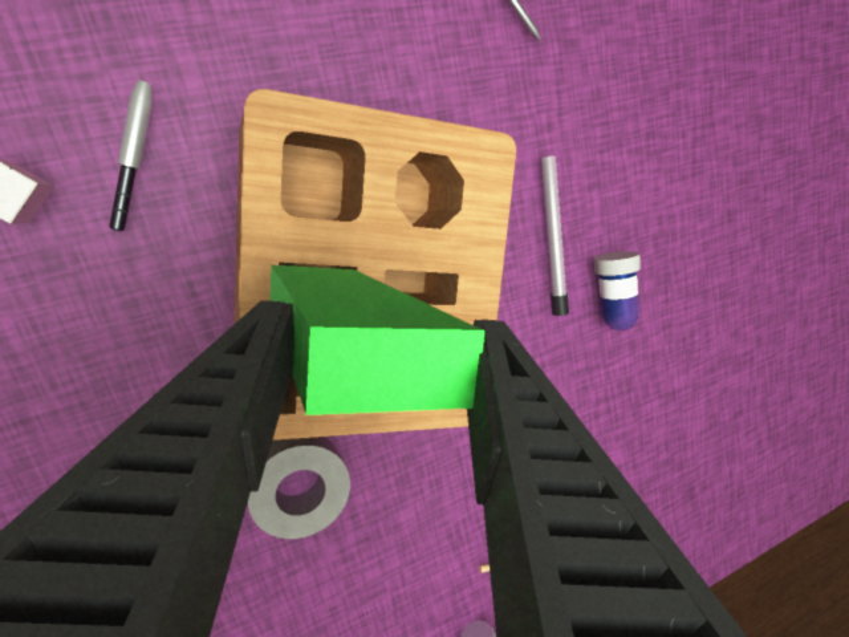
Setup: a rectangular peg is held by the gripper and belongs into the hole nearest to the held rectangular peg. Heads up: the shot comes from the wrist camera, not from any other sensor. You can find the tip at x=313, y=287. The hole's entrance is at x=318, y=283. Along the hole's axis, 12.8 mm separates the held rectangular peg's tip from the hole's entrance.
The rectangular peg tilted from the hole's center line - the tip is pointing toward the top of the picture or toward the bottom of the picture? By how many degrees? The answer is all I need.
0 deg
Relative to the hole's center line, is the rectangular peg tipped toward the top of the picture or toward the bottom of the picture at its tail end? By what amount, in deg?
0 deg
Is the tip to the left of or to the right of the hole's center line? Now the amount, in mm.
Left, 4.1 mm
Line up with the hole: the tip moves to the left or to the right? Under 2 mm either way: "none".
Right
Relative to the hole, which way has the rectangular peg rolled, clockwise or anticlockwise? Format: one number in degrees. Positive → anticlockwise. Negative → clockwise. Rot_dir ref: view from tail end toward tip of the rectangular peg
0
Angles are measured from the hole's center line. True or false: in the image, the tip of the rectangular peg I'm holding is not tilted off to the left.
True
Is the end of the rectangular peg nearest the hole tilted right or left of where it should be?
right
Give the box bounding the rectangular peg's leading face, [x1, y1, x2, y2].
[269, 264, 355, 307]
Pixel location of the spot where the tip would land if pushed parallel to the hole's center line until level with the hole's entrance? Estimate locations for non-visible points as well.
x=308, y=283
